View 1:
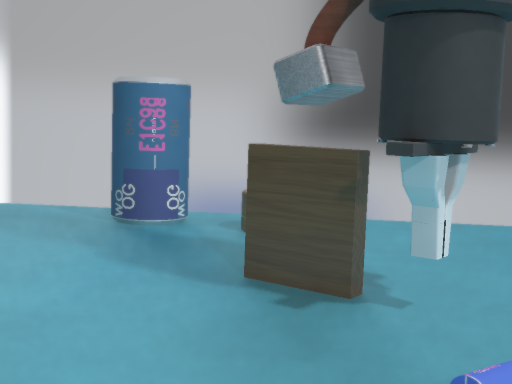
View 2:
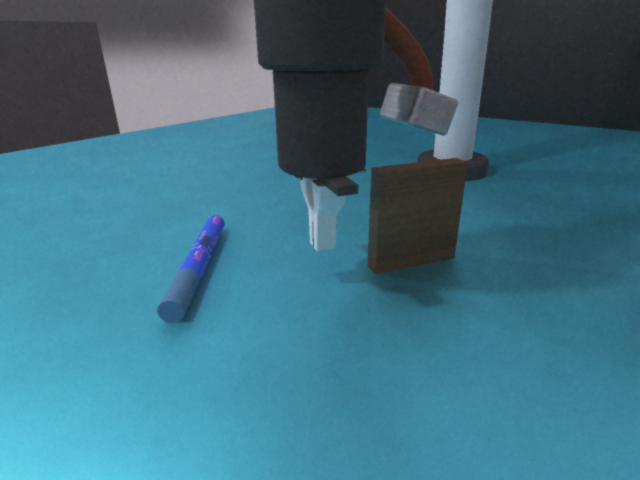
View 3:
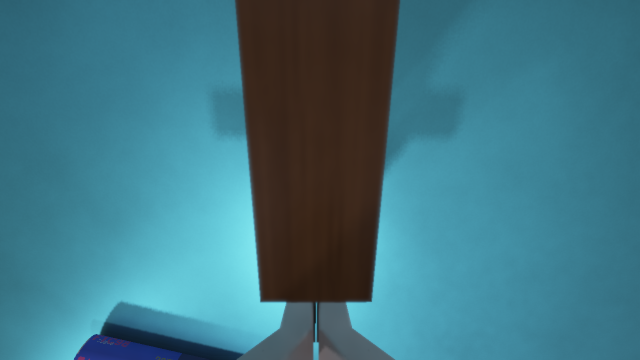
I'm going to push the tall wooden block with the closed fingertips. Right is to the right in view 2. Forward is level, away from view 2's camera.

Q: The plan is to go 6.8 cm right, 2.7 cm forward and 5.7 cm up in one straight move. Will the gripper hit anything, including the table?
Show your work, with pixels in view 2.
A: Path of the gripper's tip: (322, 245) to (419, 153)
Height above the table: 2.8 cm to 8.5 cm
After 4.0 cm, a finger hits the tall wooden block at (372, 167).
Answer: Yes
